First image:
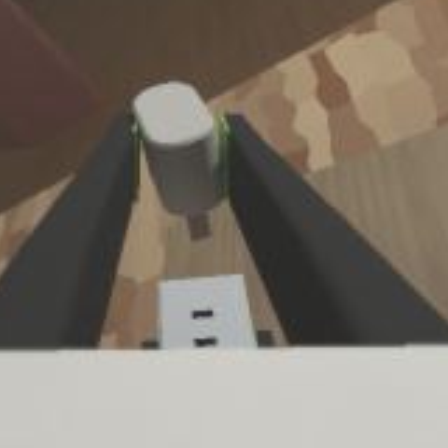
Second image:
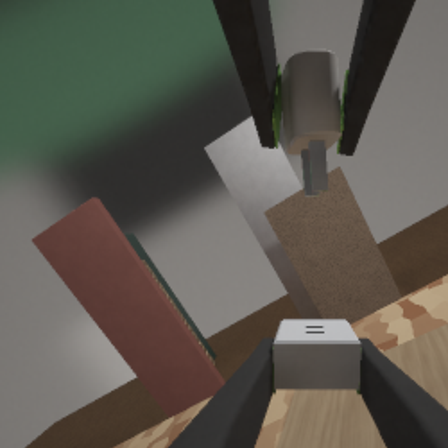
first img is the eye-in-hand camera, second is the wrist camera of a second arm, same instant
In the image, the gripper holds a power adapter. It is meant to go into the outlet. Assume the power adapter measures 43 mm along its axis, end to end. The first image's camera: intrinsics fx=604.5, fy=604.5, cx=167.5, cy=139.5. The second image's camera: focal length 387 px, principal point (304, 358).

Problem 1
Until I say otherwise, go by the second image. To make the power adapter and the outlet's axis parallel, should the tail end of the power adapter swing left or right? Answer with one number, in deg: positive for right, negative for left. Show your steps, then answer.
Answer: Leading end at (316, 194)
30 mm back along its center line: (309, 109)
If it were straight, that would be at (316, 109)
The difference has a component of 7.0 px left
At about 2.61 px/mm, that's 7.0 / 2.61 = 2.7 mm
Its tail end leans asin(2.7 / 30) = 5° that way, so its leading end points right
Answer: 5
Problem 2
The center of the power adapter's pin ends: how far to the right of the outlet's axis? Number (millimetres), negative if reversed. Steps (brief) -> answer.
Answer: Leading end at (316, 194), outlet at (314, 329)
Gap along the axis ≈ 56.6 mm
Pushed straight in, it lands at (315, 331)
Its miss has a component of 0.4 px right
Scale that way ≈ 2.23 px/mm
Offset = 0.4 / 2.23 = 0.2 mm
Answer: 0.2
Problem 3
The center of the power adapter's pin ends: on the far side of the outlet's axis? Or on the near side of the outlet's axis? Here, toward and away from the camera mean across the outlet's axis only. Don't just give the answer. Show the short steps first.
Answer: The second image: leading end at (316, 194), outlet at (314, 329)
The first image: leading end at (195, 225), outlet at (204, 327)
Let g be the gap along the axis, d the offset away from the second image's camera, and s the offset to the right in the second image
s ≈ 0.2 mm
In the second image it looks 54.5 mm out along the axis: 0.98 g + 0.2 d = 54.5
In the first image it looks 30.6 mm out along the axis: 0.61 g + 0.79 d - 0.01 s = 30.6
Solving: g = 56.6 mm, d = -5.0 mm
Answer: Near side
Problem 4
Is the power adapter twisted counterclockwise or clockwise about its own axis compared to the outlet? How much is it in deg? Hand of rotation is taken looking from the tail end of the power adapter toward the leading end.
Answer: 13° counterclockwise
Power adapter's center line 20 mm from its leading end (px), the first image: (184, 176)
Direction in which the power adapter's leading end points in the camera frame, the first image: [0.18, 0.80, 0.57]
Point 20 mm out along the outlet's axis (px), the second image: (315, 284)
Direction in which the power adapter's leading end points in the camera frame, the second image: [0.09, 0.96, 0.27]
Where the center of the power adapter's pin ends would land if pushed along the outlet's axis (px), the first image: (205, 338)
